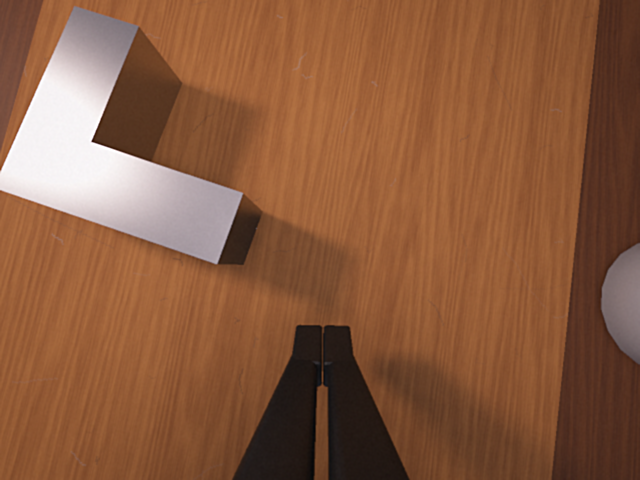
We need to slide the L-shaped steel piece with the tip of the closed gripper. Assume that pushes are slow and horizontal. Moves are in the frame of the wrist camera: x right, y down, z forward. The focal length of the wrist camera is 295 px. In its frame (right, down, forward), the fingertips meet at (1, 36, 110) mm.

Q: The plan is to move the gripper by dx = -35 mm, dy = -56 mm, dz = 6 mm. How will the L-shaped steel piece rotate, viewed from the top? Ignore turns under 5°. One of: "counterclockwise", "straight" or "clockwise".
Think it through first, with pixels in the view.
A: The push goes from (322, 335) to (234, 188).
In the view, it goes mostly up.
The center of mass is at (135, 163). Projected to the push's height, it's at (121, 156).
The push's line passes right of the center of mass.
Pushing up, right of the center of mass, turns it counterclockwise.
Answer: counterclockwise

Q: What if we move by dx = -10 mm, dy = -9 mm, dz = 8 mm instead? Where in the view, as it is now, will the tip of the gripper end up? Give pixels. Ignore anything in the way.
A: (298, 307)
